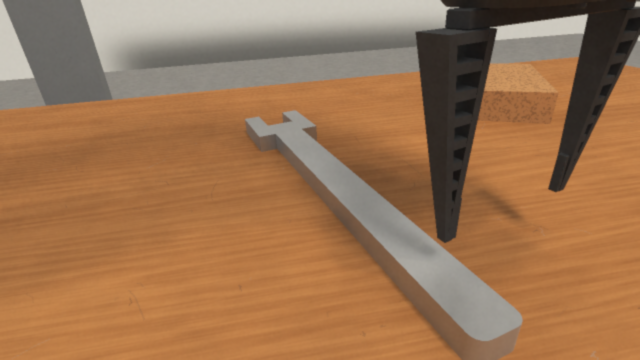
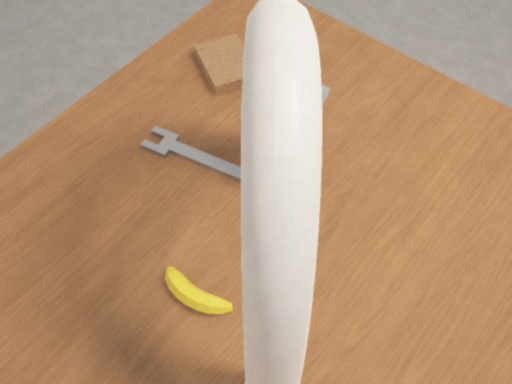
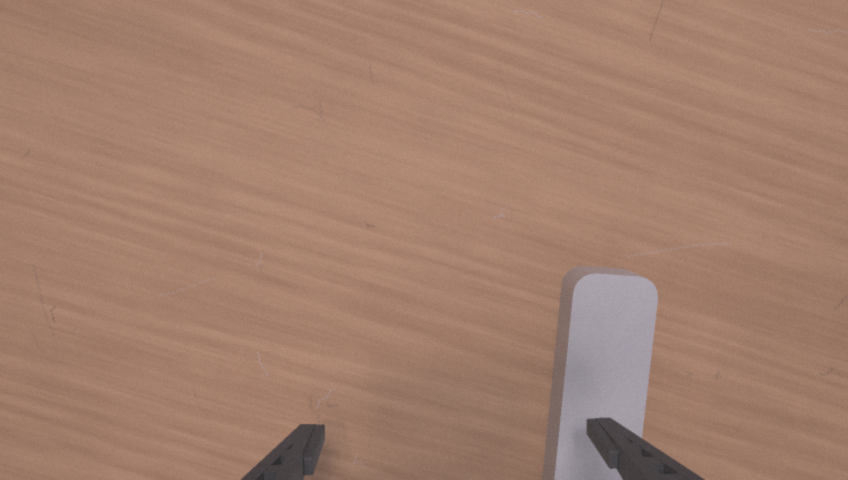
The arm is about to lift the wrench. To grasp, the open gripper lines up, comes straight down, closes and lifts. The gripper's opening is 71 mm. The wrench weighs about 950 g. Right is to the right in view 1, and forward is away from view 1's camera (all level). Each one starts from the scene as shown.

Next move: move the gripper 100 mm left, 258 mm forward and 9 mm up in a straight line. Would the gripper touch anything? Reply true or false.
false

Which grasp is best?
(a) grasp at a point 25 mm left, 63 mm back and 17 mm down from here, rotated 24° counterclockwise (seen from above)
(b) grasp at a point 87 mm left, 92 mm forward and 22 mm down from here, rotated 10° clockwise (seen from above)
(b)

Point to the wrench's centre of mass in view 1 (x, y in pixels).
[323, 172]

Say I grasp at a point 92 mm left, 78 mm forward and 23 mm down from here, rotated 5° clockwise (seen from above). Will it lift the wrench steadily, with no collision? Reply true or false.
true

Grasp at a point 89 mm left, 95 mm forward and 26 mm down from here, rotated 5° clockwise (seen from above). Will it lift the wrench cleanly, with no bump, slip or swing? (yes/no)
yes
